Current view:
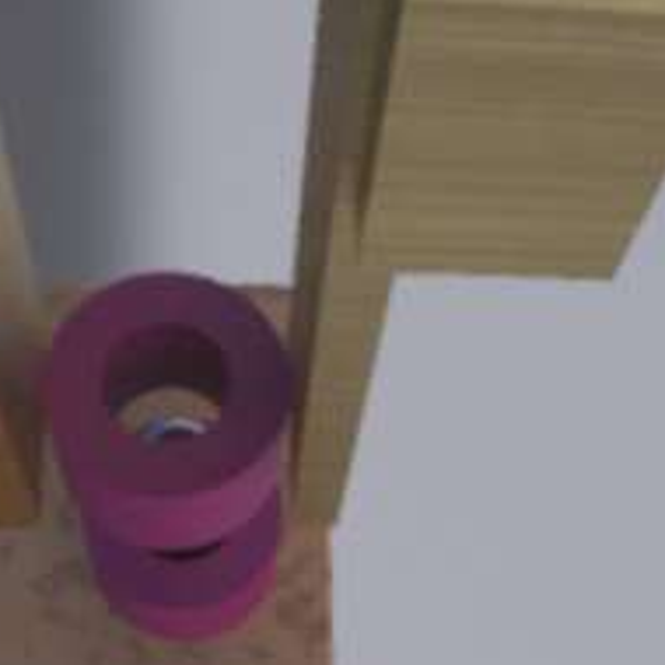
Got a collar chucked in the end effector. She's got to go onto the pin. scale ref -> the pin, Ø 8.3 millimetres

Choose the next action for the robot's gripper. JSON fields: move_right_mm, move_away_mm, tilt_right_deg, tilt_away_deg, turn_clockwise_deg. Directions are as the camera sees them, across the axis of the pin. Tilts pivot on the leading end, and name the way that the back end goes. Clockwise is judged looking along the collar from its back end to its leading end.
{"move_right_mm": 0.7, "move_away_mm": -0.8, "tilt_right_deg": 0, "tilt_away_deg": 0, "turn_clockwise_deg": 0}

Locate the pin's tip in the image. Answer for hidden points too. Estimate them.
[177, 453]

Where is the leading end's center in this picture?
[170, 443]

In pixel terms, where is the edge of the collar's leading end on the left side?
[57, 452]

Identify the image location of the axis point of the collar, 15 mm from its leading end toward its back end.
[165, 384]

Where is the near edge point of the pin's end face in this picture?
[179, 481]

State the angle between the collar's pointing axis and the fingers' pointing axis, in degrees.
0 deg

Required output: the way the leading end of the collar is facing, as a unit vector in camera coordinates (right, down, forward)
[0.00, 0.20, 0.98]

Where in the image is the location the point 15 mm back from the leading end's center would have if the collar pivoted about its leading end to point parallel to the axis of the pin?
[165, 384]

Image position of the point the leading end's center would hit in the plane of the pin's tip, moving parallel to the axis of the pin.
[170, 446]

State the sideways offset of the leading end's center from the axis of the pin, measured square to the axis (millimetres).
1.0 mm
